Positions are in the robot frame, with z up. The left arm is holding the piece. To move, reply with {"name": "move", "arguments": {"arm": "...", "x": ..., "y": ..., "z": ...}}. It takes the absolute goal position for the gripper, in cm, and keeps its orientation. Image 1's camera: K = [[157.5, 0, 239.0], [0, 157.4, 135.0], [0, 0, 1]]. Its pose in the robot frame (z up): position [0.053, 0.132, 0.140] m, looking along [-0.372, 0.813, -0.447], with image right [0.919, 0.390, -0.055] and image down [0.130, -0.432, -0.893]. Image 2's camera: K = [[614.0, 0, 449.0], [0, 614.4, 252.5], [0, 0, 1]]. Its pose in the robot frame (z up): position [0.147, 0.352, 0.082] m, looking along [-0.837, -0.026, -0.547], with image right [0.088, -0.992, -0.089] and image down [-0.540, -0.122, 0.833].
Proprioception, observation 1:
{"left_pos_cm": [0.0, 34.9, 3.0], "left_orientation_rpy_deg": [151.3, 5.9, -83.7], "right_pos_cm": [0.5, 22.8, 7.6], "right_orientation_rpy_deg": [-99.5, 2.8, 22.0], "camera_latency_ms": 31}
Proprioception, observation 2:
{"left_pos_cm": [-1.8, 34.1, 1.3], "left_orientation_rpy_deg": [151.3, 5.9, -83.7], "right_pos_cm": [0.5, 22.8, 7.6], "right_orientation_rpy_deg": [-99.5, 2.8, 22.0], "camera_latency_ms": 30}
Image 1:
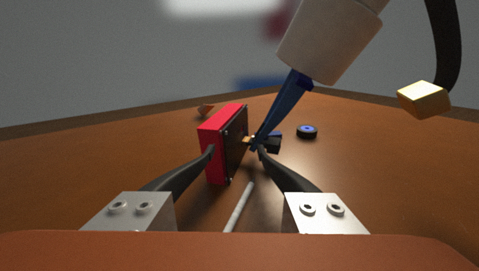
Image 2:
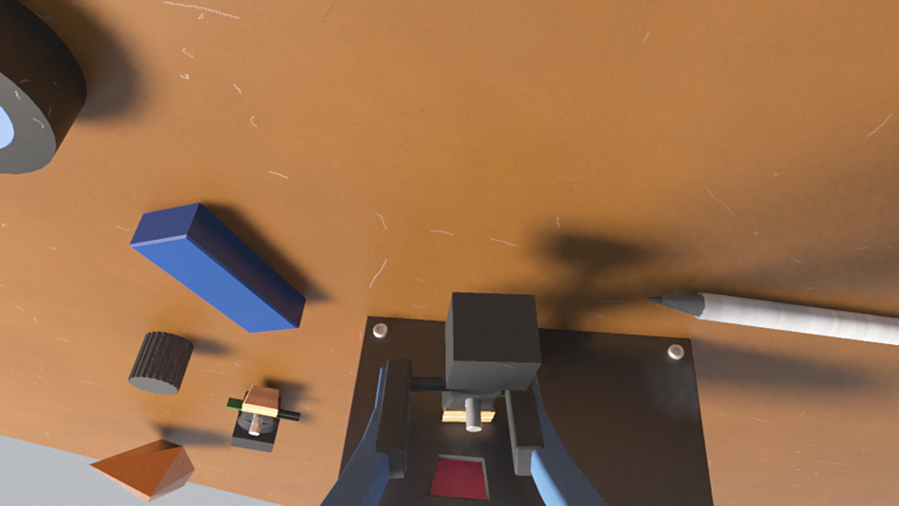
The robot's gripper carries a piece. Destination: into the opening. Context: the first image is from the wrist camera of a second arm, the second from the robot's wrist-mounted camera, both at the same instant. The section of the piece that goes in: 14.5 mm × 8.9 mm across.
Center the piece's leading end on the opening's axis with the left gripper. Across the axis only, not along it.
{"name": "move", "arguments": {"arm": "left", "x": -1.8, "y": 34.1, "z": 3.3}}
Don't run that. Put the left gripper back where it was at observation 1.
{"name": "move", "arguments": {"arm": "left", "x": 0.0, "y": 34.9, "z": 3.0}}
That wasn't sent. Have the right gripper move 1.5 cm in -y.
{"name": "move", "arguments": {"arm": "right", "x": 0.5, "y": 21.3, "z": 7.6}}
